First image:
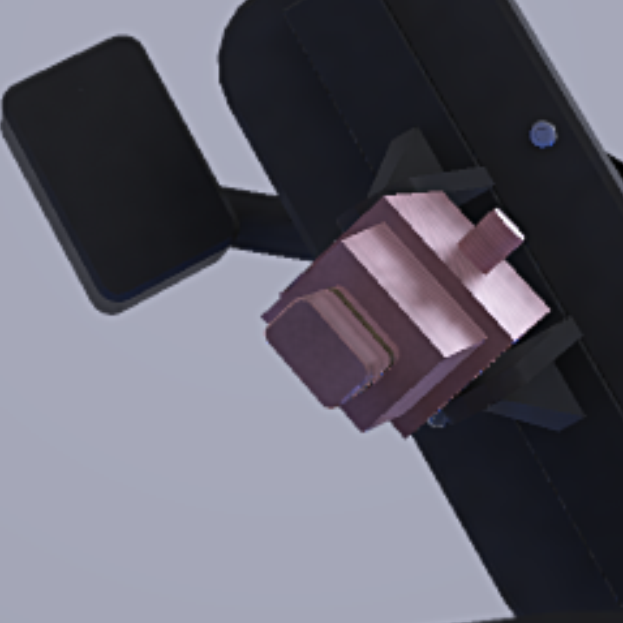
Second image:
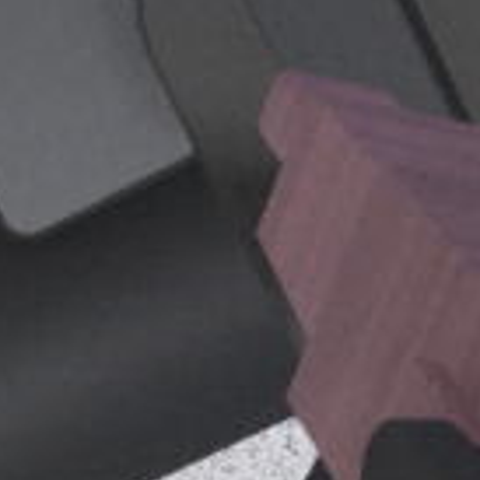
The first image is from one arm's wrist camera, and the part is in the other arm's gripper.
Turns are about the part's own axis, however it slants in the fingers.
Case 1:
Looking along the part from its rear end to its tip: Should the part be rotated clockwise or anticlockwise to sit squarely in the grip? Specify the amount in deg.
Anticlockwise, 13°
